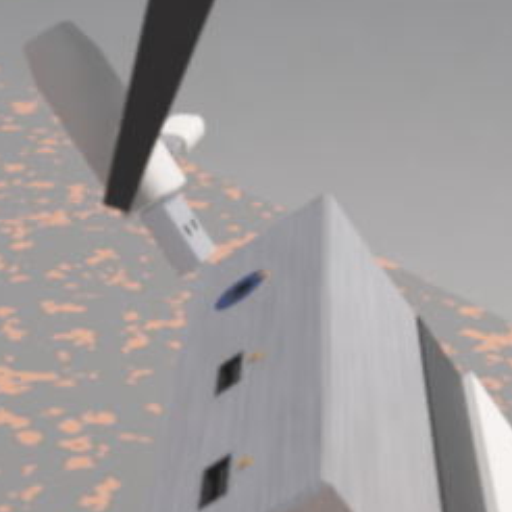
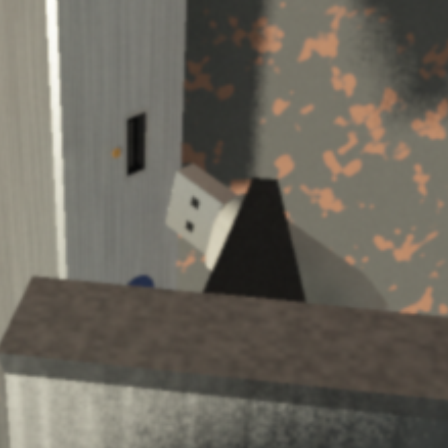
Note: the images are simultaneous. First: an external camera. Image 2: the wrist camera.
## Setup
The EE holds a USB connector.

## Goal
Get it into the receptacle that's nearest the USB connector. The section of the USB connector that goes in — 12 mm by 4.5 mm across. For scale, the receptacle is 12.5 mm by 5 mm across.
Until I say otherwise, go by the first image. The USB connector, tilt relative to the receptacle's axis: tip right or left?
Left

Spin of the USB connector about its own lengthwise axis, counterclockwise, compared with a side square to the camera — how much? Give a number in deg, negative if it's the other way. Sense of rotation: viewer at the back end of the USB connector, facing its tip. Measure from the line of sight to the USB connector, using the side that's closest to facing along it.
-16

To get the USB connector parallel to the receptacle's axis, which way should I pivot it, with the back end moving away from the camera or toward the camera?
Toward

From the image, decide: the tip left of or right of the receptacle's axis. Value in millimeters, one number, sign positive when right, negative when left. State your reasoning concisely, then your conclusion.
Tip at (199, 264), receptacle at (229, 373)
Gap along the axis ≈ 18.0 mm
Pushed straight in, it lands at (263, 350)
Its miss has a component of 41.5 px right
Scale that way ≈ 6.15 px/mm
Offset = 41.5 / 6.15 = 6.7 mm
Final answer: +6.7
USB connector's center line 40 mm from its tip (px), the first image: (57, 50)
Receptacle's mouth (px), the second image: (136, 144)
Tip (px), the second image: (178, 193)
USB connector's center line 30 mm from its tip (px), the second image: (307, 289)
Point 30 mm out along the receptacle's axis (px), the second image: (255, 200)
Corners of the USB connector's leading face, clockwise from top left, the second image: (175, 170), (193, 162), (181, 215), (164, 223)
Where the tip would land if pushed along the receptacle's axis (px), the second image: (110, 159)

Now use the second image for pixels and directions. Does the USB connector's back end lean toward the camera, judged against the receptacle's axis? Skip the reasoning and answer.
No

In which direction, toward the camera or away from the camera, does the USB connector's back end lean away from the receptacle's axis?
Away
